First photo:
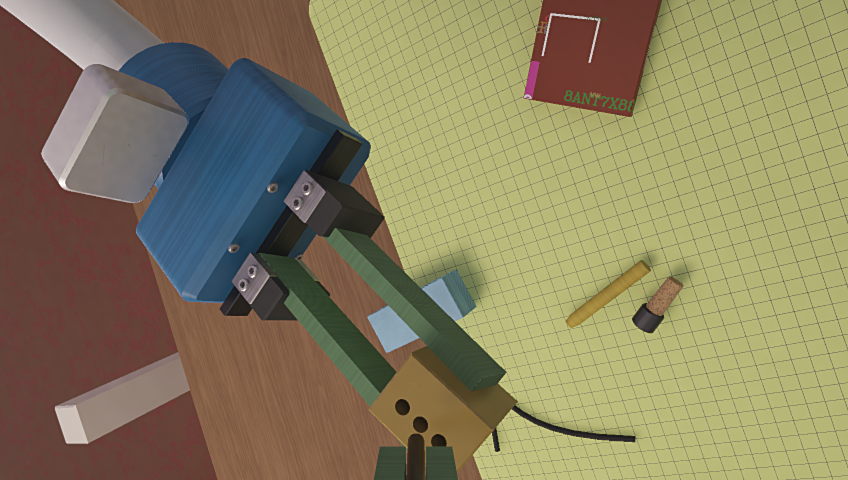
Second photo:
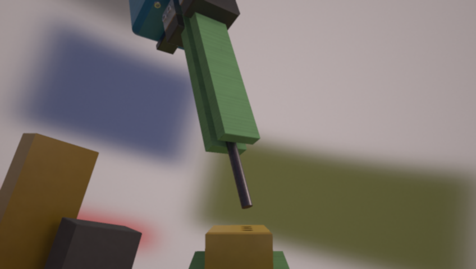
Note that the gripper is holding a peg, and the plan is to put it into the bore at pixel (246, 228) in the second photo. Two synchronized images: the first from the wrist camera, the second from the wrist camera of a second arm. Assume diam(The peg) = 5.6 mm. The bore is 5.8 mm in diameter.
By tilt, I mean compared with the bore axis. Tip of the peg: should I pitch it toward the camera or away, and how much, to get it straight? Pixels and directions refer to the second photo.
Away, 17.4°

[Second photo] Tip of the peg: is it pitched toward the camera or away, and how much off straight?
Toward, 17.4°

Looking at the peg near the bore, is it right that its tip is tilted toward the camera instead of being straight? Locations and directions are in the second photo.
Yes

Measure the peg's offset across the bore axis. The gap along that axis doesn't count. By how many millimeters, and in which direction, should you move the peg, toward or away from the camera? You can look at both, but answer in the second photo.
3 mm toward the camera

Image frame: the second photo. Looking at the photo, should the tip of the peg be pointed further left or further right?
It should be pointed further left.
